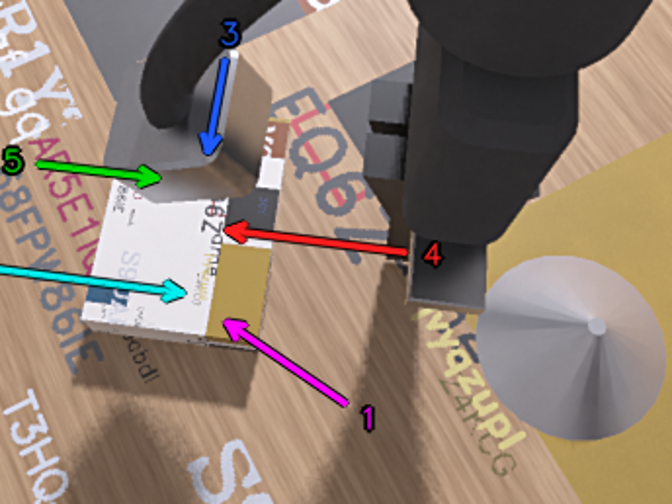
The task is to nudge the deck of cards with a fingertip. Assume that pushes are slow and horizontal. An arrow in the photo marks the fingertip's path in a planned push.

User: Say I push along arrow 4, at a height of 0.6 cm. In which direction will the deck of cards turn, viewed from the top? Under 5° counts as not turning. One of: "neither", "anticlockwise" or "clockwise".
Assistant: neither
